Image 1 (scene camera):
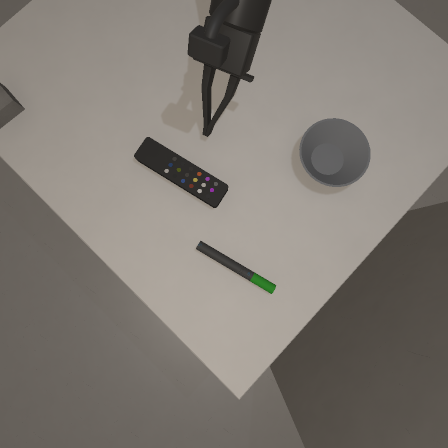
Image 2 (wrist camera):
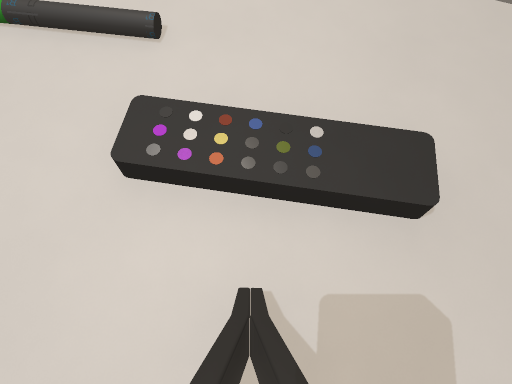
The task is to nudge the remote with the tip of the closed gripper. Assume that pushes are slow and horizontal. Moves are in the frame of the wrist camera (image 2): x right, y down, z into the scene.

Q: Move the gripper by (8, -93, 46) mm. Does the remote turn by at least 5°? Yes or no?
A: Yes
